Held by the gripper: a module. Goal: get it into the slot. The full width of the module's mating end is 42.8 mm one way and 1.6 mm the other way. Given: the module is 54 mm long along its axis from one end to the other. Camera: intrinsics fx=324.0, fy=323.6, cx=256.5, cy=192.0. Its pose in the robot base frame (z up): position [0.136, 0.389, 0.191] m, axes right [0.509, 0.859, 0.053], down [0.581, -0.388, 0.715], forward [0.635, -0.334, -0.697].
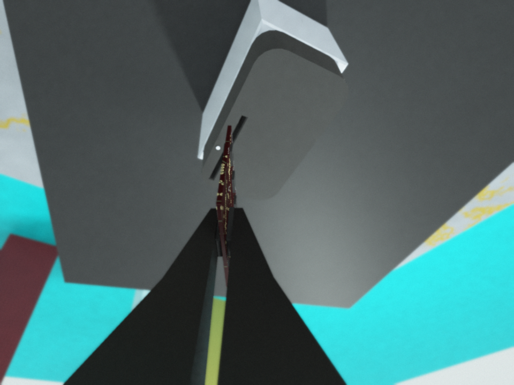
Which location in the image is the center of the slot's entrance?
(226, 150)

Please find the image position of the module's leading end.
(232, 166)

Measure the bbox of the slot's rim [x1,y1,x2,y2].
[209, 115, 246, 179]

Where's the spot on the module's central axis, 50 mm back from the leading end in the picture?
(224, 243)

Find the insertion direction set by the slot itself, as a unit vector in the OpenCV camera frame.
[-0.05, -0.72, 0.70]

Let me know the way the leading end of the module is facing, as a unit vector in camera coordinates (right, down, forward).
[0.00, -0.62, 0.79]

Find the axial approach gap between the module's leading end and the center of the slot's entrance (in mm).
13.5 mm

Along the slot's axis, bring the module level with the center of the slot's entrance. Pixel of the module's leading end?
(232, 148)

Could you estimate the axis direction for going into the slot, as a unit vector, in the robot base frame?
[0.00, 0.00, -1.00]

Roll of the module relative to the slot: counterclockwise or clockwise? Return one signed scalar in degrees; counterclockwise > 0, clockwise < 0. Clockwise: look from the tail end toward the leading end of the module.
27

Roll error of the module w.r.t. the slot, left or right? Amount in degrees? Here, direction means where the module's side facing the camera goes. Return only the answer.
Left, 27°

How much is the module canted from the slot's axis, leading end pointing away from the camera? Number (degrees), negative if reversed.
7

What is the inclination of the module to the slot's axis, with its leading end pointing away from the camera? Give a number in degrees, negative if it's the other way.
7

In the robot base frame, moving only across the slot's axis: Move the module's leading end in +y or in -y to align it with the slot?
-y

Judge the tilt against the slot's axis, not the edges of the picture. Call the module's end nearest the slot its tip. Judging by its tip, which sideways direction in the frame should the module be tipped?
Left

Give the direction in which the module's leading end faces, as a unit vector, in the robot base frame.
[0.14, -0.02, -0.99]

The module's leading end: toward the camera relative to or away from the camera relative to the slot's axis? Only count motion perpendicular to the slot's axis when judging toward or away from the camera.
Toward
